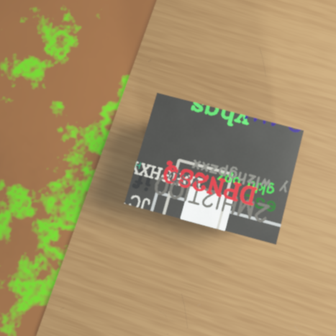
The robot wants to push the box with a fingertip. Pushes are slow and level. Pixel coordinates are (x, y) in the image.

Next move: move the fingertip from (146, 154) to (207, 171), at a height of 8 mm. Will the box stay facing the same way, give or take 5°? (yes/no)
yes

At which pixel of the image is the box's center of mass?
(216, 171)

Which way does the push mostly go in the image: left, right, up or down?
right
